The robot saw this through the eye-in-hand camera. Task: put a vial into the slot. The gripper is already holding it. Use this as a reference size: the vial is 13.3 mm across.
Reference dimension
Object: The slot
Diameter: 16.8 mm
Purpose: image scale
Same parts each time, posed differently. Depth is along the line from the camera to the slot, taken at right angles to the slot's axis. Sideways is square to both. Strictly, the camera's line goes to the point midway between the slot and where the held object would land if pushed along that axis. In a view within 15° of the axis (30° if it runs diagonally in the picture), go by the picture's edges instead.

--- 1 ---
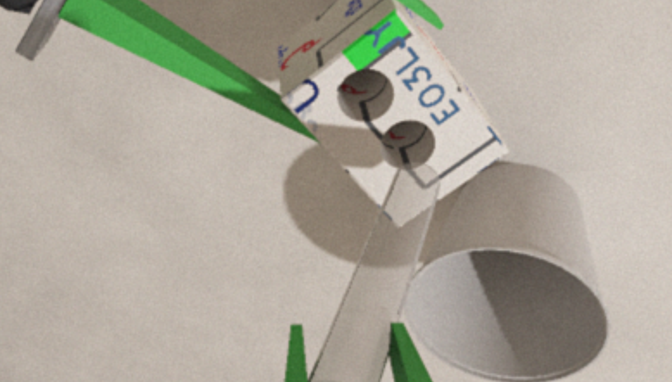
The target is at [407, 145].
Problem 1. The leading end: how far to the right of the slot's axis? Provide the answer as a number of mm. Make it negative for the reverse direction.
-1
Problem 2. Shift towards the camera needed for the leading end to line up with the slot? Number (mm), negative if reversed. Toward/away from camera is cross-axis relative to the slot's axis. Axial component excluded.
3
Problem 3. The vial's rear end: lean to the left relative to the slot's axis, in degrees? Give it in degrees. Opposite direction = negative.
17

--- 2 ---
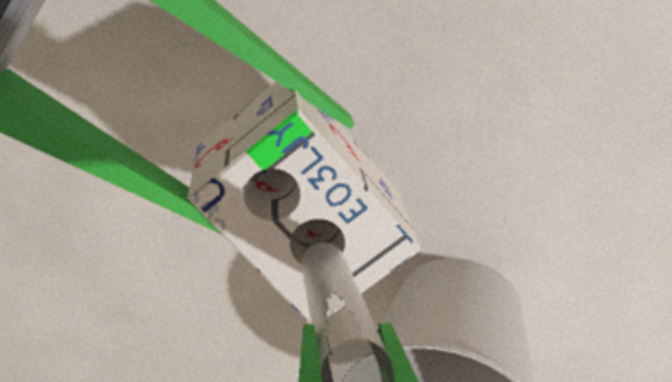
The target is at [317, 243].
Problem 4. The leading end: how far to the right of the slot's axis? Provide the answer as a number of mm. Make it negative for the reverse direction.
1
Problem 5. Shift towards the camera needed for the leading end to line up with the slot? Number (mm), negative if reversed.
5

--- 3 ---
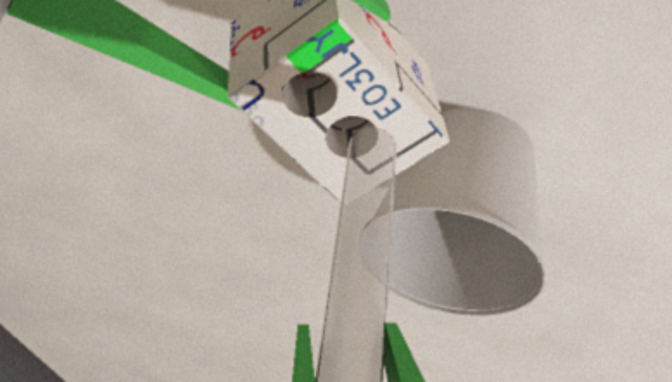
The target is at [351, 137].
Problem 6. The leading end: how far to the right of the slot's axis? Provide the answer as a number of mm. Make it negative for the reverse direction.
6
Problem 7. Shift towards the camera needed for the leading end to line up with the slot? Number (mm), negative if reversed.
-15
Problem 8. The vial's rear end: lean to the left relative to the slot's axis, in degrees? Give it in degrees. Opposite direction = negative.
9

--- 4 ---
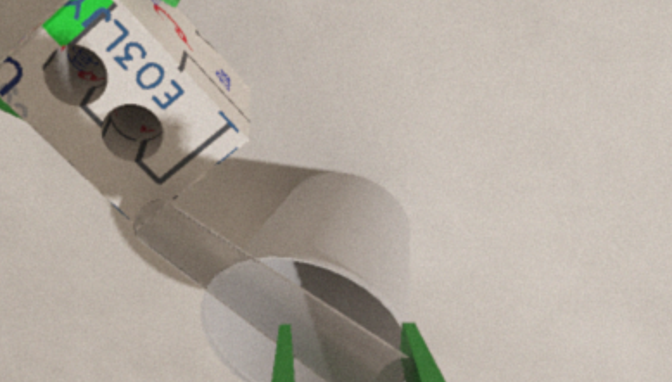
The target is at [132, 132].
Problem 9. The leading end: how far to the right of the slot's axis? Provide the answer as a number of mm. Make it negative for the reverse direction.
12
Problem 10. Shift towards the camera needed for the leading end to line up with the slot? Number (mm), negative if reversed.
21
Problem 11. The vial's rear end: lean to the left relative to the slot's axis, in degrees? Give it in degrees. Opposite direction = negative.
-31

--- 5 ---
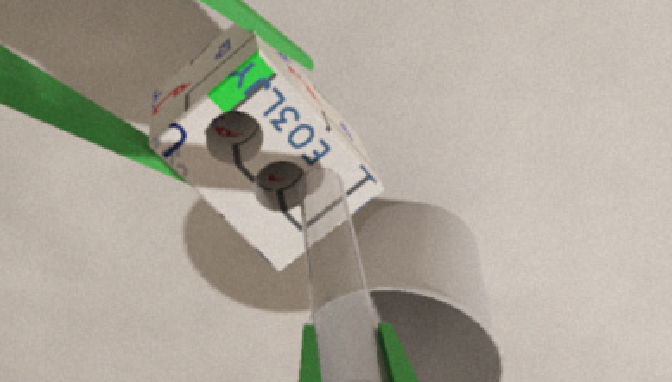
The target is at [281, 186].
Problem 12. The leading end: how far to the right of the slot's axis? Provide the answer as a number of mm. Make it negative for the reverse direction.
11
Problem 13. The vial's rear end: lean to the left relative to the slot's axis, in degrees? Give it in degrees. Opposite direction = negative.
4

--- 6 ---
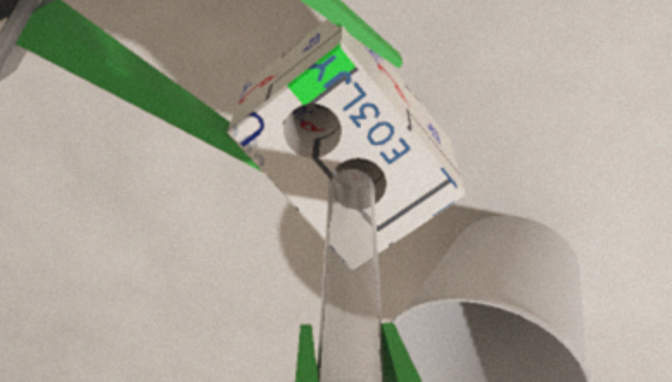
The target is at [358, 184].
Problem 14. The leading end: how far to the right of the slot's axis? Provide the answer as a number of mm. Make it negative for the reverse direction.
-2
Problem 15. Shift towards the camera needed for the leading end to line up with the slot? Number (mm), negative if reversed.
0
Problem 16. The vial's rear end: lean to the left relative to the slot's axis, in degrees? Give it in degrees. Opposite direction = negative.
0

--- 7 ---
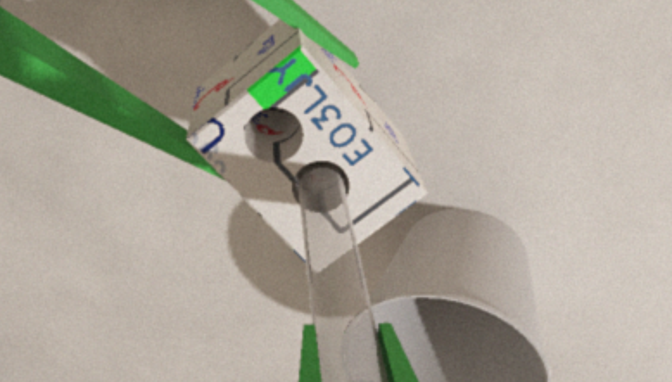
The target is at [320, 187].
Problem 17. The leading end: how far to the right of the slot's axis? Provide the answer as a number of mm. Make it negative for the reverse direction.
0
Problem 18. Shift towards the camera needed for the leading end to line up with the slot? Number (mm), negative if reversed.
0
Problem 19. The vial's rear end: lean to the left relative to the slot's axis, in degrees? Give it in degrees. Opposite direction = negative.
0
